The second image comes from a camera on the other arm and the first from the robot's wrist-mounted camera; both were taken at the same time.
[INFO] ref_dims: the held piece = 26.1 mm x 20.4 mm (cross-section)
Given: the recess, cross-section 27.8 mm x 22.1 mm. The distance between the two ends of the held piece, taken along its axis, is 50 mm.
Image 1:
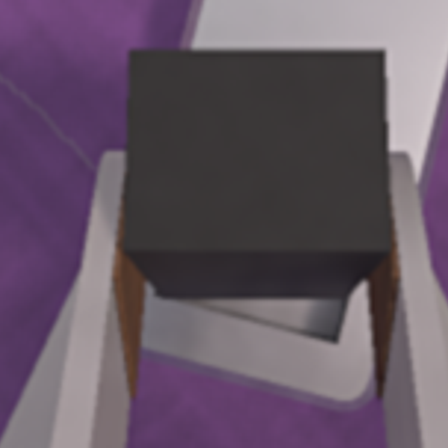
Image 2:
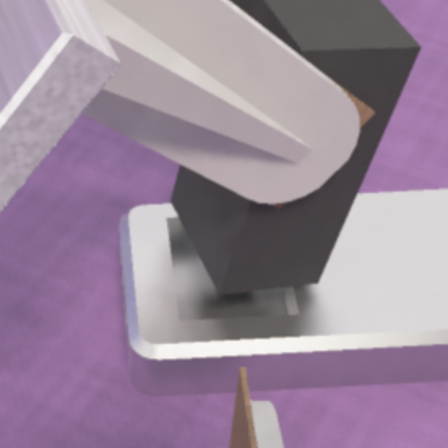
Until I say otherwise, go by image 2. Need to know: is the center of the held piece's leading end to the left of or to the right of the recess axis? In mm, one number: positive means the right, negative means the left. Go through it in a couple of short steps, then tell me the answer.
Tip at [242, 241], recess at [229, 263]
Gap along the axis ≈ 3.5 mm
Pushed straight in, it lands at [240, 254]
Its miss has a component of 10.2 px to the right
Scale that way ≈ 5.22 px/mm
Offset = 10.2 / 5.22 = 2.0 mm
Final answer: 2.0
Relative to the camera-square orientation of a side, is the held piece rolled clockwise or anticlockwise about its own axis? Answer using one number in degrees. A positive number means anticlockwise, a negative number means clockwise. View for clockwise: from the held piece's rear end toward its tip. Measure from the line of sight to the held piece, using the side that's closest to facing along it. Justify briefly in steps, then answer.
Across its tip, its midline runs from [193, 246] to [289, 237]
Square to the camera, that would run from [191, 225] to [293, 258]
So it's rolled about 35° anticlockwise
Final answer: 35
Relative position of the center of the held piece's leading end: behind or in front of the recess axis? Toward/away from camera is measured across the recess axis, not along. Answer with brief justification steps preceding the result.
Tip at [242, 241], recess at [229, 263]
Gap along the axis ≈ 3.5 mm
Pushed straight in, it lands at [240, 254]
Its miss has a component of 9.8 px away from the viewer
Scale that way ≈ 3.67 px/mm
Offset = 9.8 / 3.67 = 2.7 mm
Final answer: Behind
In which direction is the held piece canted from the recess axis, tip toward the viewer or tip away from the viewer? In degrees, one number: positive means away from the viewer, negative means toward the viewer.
-4
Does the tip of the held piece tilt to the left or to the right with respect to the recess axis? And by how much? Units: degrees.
10 degrees left
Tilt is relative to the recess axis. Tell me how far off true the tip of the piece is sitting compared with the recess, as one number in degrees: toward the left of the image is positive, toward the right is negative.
10°
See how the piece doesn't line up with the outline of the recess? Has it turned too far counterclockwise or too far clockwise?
counterclockwise
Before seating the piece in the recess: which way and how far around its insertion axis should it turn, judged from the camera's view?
clockwise 15°
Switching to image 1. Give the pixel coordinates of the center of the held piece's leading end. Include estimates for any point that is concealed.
[254, 226]
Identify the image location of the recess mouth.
[264, 246]
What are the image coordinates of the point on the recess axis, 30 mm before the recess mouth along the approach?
[266, 259]
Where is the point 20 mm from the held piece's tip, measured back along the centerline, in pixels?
[255, 201]
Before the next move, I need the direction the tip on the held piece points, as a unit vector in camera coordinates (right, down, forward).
[-0.01, 0.26, 0.97]
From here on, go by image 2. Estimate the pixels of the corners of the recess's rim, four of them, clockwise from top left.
[166, 217], [275, 211], [299, 314], [179, 320]
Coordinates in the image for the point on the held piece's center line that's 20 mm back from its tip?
[271, 156]
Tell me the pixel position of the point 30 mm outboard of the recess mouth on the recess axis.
[242, 138]
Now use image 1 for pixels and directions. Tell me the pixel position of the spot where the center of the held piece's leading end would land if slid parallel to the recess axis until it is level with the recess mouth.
[254, 225]
